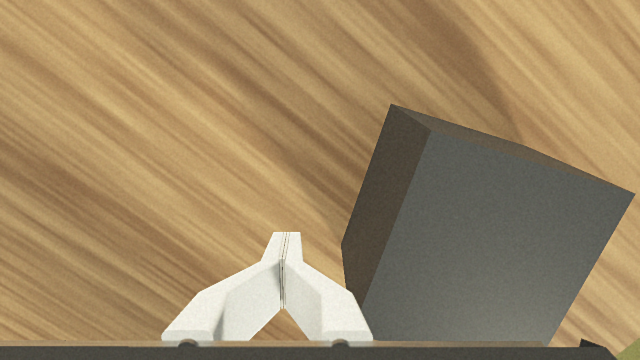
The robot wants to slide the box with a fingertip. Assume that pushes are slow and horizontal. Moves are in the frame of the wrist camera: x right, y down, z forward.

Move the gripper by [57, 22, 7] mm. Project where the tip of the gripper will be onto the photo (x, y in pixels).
[427, 304]

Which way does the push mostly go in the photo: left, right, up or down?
right

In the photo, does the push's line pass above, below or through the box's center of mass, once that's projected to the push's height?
Below it

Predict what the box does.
It slides, and turns counterclockwise by about 40° (seen from above).

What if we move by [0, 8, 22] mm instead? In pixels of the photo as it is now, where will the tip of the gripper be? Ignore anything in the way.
[291, 263]

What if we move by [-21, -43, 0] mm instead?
[233, 146]

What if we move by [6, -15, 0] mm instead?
[302, 216]
